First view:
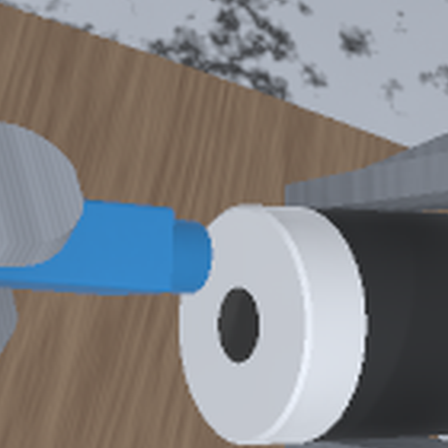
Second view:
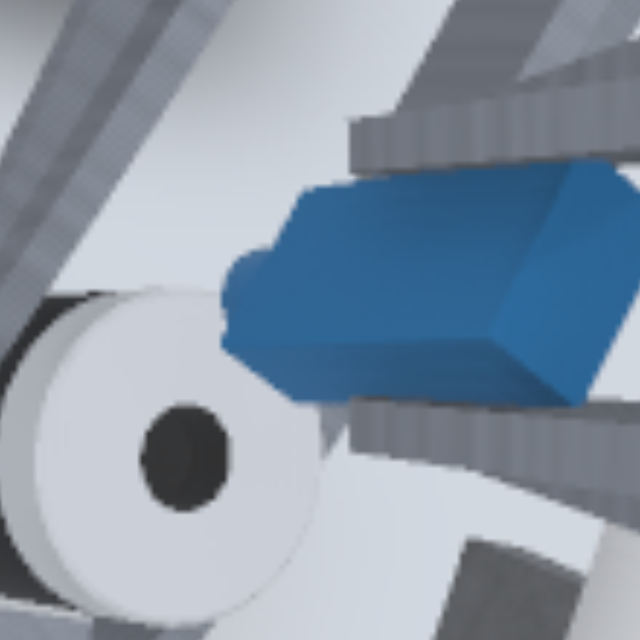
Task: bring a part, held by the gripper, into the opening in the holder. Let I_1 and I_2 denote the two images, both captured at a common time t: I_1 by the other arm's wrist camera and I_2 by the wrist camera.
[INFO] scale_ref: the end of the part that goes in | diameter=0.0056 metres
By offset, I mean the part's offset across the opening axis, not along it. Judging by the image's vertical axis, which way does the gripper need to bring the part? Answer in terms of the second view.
Down

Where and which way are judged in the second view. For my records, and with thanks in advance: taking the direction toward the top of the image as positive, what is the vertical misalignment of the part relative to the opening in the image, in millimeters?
+9 mm

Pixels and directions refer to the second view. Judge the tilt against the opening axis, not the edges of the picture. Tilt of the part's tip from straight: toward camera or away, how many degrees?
Away, 4°

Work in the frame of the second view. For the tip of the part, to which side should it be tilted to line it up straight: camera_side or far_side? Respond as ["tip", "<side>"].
["tip", "camera_side"]

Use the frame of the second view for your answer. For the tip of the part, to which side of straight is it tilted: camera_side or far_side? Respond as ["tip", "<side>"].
["tip", "far_side"]
